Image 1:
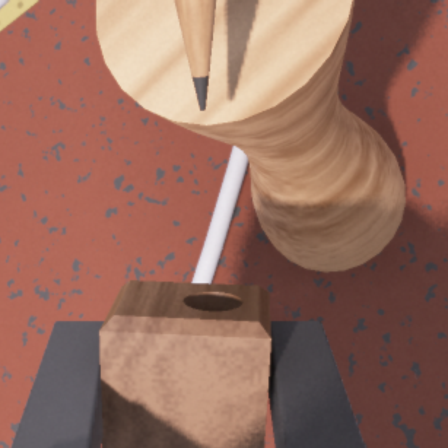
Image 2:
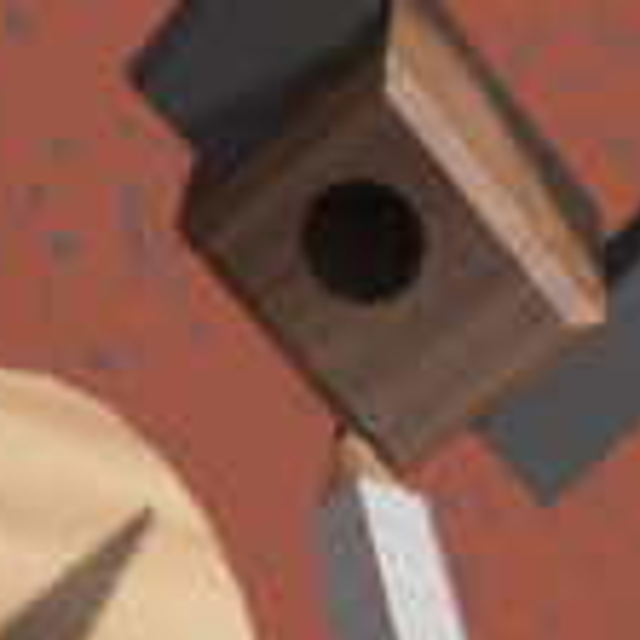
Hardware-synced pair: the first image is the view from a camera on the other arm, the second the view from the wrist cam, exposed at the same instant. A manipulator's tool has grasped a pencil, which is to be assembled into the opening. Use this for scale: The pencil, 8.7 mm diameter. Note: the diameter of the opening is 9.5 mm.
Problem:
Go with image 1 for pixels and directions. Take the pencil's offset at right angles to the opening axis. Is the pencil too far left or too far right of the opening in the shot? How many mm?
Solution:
Left, 2 mm

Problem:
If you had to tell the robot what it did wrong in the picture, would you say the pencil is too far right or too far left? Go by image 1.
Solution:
I'd say it's too far left.

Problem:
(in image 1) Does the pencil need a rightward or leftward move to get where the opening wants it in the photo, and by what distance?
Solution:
Rightward, 2 mm

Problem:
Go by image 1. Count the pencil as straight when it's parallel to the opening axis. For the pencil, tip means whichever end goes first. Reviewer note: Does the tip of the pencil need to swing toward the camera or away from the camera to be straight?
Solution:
The tip needs to swing 6° toward the camera.

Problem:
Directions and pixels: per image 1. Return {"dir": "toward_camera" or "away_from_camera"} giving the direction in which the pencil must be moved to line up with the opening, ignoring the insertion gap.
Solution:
{"dir": "toward_camera"}

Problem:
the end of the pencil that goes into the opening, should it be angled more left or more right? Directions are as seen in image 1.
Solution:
left
